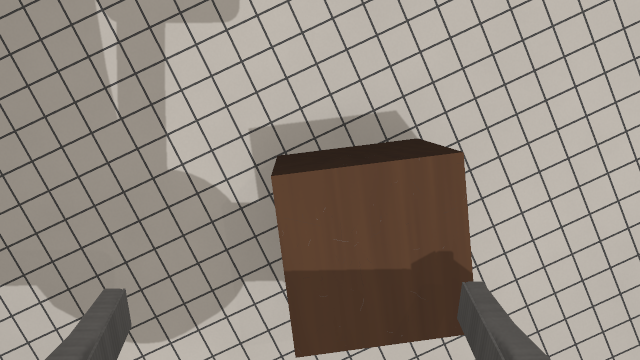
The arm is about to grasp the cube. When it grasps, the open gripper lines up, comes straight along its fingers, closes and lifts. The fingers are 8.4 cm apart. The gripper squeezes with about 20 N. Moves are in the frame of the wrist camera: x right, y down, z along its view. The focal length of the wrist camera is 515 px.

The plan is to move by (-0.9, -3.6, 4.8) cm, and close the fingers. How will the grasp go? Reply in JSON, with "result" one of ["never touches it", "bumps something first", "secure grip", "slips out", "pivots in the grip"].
{"result": "bumps something first"}

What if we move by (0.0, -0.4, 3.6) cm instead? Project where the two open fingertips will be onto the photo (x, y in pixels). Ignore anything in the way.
(170, 268) and (429, 263)

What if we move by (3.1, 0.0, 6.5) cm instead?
(275, 264) and (494, 260)

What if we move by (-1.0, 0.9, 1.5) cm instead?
(112, 326) and (410, 319)

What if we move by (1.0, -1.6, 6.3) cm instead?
(219, 221) and (441, 218)
